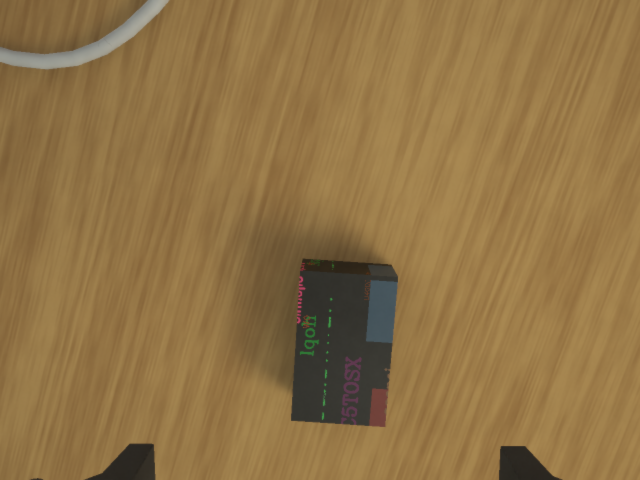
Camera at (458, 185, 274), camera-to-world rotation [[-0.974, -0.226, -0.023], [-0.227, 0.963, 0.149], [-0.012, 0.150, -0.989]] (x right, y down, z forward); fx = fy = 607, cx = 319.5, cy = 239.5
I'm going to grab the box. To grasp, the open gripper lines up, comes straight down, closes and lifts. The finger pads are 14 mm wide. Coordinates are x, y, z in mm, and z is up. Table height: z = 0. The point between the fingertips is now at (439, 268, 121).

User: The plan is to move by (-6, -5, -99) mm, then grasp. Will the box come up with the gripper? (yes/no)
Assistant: yes
